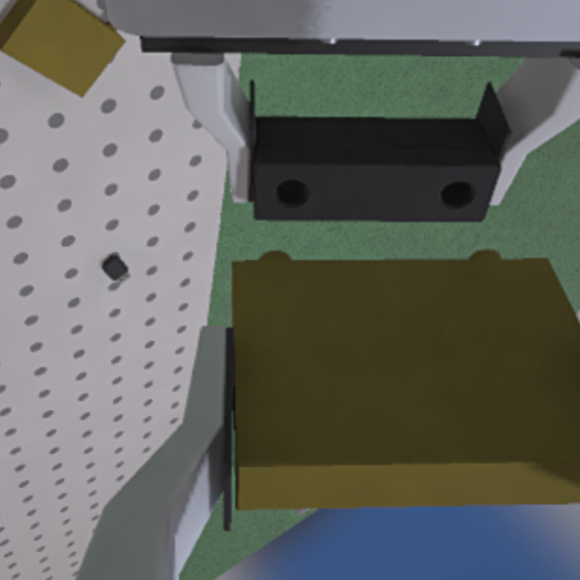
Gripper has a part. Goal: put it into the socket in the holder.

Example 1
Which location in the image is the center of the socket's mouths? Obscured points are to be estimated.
(374, 194)
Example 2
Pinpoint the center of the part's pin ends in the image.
(378, 260)
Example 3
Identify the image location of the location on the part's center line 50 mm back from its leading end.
(430, 469)
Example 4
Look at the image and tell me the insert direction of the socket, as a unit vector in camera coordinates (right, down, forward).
[-0.01, -0.69, 0.73]
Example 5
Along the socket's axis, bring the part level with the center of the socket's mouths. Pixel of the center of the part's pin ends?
(355, 152)
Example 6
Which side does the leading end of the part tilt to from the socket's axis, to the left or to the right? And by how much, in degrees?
Left, 1 degree
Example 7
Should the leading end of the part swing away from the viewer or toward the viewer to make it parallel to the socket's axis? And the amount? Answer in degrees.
Away, 1 degree
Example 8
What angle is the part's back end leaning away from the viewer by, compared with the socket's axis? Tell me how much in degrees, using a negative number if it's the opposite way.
1
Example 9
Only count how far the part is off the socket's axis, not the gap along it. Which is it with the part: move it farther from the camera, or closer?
Move it farther from the camera, 15.5 mm.
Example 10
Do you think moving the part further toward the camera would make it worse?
Yes
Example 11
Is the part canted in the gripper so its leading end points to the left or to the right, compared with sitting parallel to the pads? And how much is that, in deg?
Left, 2 degrees
